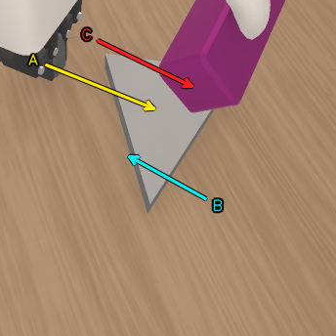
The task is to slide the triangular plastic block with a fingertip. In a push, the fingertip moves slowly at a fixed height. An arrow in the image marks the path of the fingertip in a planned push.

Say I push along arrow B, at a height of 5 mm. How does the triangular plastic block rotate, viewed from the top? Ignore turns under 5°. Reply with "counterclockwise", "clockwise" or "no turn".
clockwise
